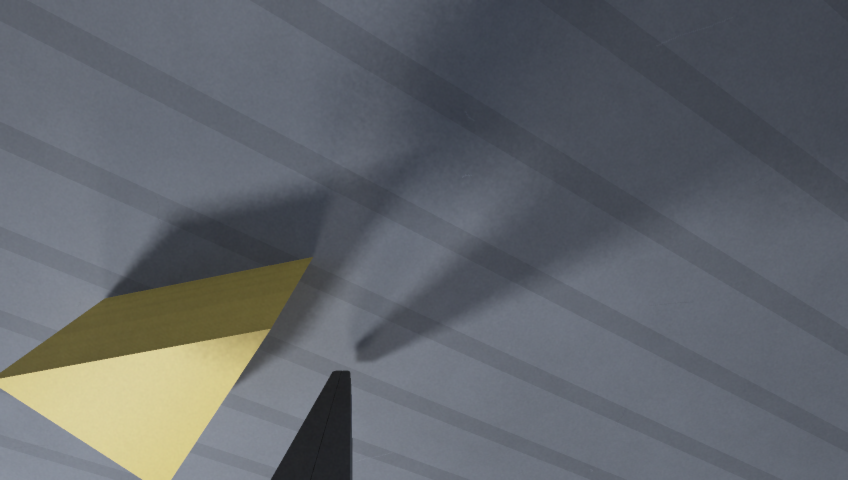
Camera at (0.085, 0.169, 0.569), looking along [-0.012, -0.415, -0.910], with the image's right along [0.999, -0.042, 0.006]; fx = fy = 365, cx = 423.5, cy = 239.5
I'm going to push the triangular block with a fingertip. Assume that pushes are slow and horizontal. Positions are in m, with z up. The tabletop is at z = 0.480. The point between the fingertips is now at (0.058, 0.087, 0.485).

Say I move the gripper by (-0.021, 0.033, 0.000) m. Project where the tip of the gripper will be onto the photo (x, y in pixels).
(248, 288)

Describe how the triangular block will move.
It slides, and turns counterclockwise by about 30° (seen from above).
